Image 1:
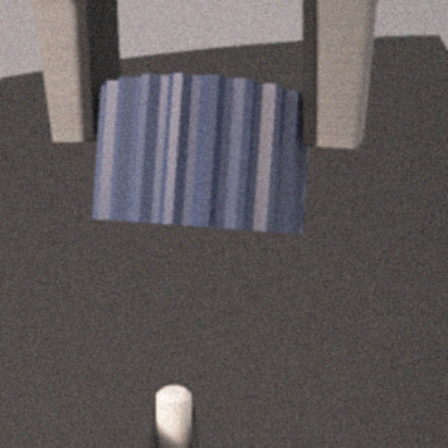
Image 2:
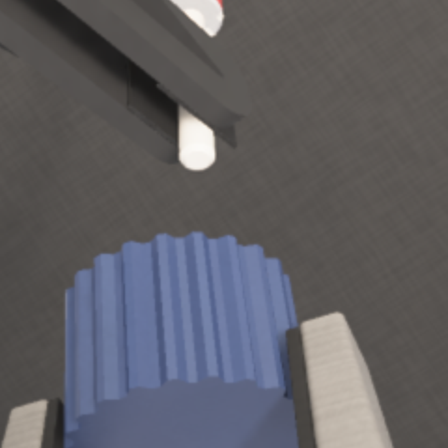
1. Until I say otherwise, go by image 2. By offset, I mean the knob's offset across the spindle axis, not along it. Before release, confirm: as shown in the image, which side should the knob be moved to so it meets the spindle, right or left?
Right
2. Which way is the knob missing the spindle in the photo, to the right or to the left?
It's missing it to the left.
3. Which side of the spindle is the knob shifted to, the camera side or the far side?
The far side, 1.1 mm.
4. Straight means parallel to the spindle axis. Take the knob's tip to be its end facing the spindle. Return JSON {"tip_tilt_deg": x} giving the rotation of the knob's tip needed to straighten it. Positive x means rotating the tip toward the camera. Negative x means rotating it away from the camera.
{"tip_tilt_deg": -10}
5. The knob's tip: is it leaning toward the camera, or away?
toward
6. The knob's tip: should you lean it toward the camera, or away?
away
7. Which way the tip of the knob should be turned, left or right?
It should be turned to the right.
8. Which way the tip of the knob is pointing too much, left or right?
It points too much to the left.
